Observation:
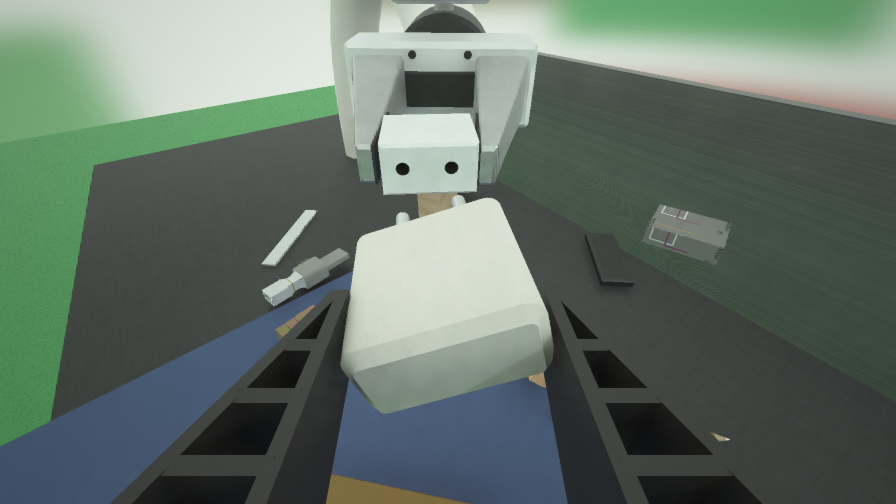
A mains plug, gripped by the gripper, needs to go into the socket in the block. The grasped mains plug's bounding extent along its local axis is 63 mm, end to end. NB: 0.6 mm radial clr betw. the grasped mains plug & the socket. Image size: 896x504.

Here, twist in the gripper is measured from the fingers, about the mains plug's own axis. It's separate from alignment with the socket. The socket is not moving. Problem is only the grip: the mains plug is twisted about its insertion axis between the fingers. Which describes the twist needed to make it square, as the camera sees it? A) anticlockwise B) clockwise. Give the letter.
B
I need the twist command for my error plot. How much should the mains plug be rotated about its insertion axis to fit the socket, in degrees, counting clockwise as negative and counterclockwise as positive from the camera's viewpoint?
-16°
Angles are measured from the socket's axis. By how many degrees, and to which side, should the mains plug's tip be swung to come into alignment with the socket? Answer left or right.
3 degrees, right
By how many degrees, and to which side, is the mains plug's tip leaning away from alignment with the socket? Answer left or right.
3 degrees, left
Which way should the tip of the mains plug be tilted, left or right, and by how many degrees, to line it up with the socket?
Right, 3 degrees
